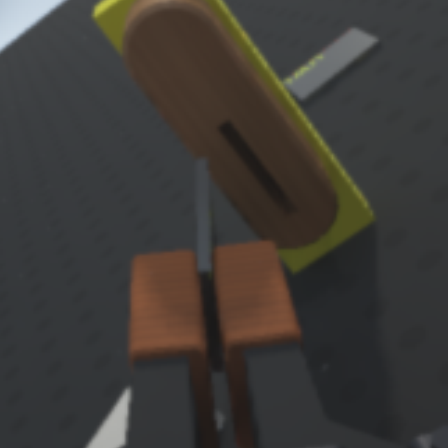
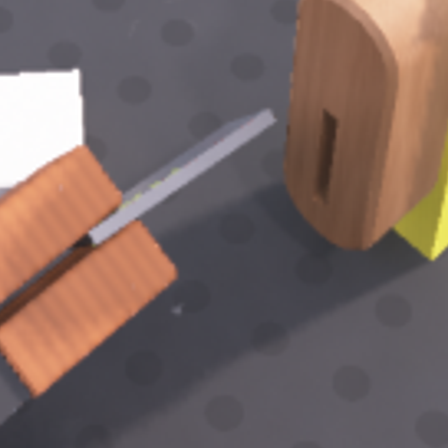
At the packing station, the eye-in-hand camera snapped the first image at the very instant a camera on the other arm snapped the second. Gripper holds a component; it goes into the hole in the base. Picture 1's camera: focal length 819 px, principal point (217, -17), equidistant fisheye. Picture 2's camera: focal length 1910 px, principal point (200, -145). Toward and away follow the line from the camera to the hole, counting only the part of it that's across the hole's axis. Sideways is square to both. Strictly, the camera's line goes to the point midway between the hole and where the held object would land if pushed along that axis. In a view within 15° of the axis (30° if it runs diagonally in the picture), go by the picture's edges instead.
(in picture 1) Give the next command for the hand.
Swing the component's back end 5° right and 9° to the near side, pivoting on its leading end. Roll it 30° counterclockwise, as seen from its back end. Shift the component 11.3 mm right and 4.2 mm to the near side. Then guide it straight in.
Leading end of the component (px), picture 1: (207, 209)
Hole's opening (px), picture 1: (258, 170)
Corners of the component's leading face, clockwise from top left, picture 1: (196, 158), (207, 157), (218, 255), (208, 256)
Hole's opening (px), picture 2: (324, 160)
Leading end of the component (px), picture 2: (252, 121)
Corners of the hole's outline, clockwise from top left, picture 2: (323, 107), (337, 119), (326, 209), (312, 198)
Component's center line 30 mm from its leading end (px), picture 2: (88, 233)
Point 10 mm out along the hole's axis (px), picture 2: (277, 200)
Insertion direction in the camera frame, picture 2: [0.72, -0.51, 0.47]
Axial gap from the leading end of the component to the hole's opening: 3.3 mm
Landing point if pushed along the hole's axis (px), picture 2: (267, 108)
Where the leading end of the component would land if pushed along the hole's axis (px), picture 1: (206, 201)
